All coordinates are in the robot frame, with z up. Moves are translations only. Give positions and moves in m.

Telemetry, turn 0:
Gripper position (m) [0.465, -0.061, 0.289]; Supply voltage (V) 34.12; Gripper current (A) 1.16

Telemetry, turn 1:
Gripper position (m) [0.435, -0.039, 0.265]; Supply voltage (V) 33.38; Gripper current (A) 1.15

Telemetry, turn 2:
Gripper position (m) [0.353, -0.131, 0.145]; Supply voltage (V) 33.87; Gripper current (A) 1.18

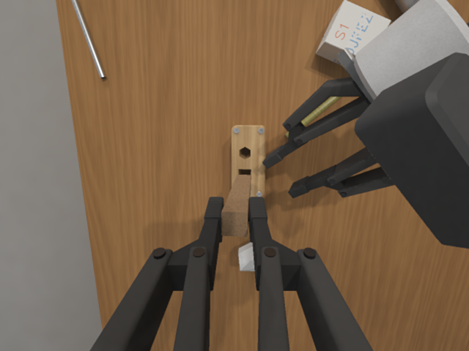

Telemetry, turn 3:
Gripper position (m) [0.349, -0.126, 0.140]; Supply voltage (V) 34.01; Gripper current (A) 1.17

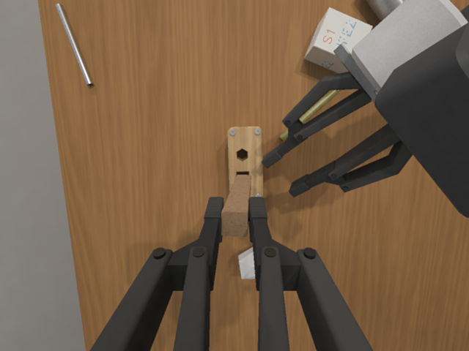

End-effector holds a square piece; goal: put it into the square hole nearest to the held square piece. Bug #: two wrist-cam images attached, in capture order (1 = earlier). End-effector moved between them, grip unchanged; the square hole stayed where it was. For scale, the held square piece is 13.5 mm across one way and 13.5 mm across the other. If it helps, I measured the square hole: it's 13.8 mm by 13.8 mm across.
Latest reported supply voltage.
34.01 V
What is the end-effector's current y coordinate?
-0.126 m
